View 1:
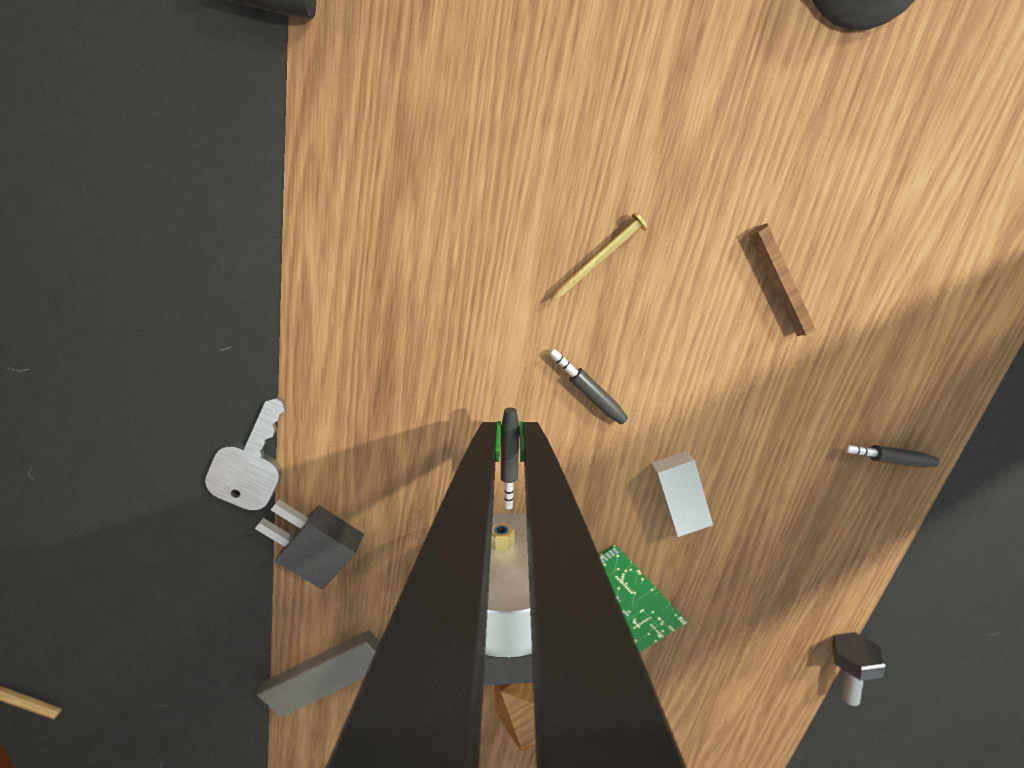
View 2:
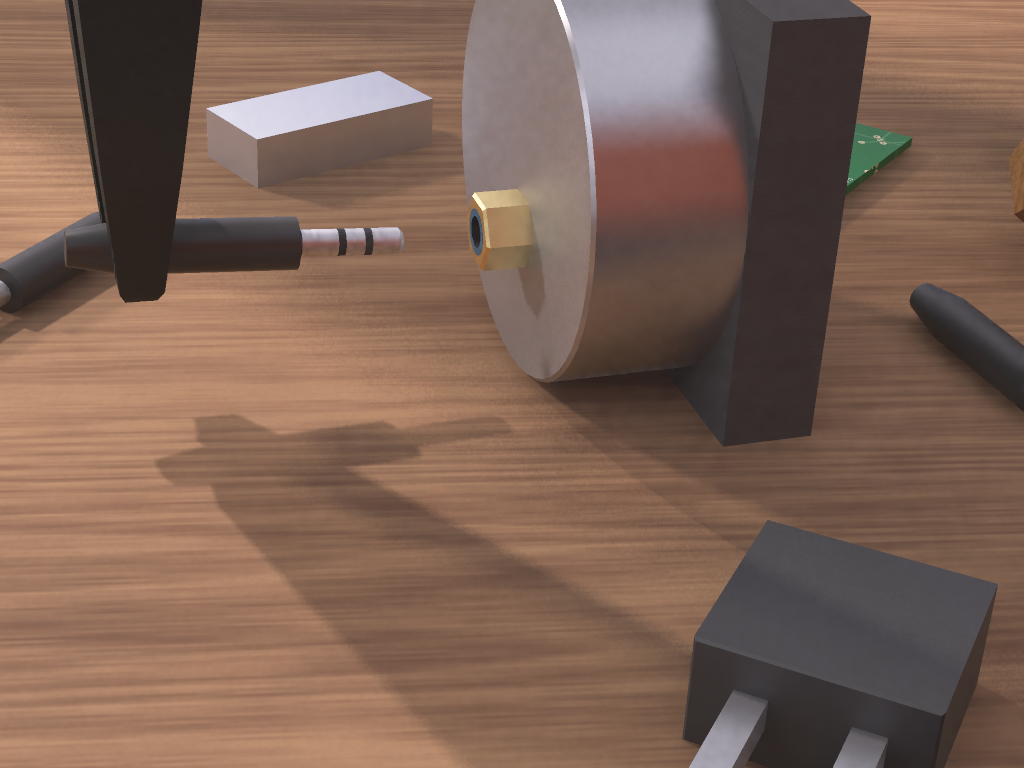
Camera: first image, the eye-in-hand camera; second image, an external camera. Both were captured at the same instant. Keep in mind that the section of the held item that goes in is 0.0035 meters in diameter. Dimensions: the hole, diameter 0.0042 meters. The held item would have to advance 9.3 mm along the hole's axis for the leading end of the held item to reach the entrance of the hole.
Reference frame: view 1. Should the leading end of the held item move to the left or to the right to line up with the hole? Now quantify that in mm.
2.9 mm left

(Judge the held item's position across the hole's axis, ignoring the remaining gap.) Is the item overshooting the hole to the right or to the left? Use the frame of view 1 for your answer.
right

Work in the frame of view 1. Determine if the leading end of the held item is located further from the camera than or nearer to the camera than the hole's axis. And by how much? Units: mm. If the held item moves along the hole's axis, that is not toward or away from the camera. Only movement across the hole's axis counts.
1.8 mm further

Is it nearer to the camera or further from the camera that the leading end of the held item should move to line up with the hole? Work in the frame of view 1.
nearer

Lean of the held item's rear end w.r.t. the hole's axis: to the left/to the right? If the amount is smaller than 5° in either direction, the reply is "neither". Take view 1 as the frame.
neither

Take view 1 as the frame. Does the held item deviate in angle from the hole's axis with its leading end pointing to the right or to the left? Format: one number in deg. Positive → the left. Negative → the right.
1

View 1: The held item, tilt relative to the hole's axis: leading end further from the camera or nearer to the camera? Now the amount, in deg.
3° further
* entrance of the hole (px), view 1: [501, 529]
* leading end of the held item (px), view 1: [508, 507]
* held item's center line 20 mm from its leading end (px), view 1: [509, 464]
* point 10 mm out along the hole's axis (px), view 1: [501, 508]
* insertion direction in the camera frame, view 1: [0.00, 0.94, 0.33]
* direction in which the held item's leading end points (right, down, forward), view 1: [-0.02, 0.92, 0.39]
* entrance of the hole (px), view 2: [476, 232]
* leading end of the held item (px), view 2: [401, 240]
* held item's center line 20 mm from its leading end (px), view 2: [249, 244]
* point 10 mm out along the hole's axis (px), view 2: [402, 238]
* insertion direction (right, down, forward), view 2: [0.95, -0.11, 0.28]
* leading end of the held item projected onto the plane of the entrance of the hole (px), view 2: [469, 234]
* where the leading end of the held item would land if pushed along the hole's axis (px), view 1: [508, 527]

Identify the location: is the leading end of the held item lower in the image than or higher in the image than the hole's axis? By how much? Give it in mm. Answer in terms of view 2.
0.3 mm lower
